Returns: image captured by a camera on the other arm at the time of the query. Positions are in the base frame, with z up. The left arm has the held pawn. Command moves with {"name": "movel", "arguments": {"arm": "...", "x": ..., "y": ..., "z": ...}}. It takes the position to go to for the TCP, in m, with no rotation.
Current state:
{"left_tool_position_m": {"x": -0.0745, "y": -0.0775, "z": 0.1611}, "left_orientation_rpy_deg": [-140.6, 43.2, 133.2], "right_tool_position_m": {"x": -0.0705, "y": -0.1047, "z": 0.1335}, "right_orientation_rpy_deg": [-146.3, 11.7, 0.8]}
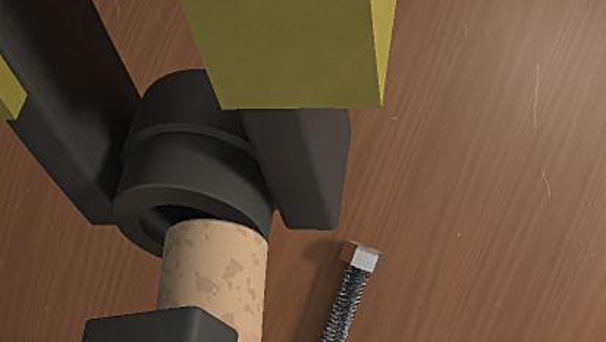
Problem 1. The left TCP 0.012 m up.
{"name": "movel", "arguments": {"arm": "left", "x": -0.0745, "y": -0.0775, "z": 0.1731}}
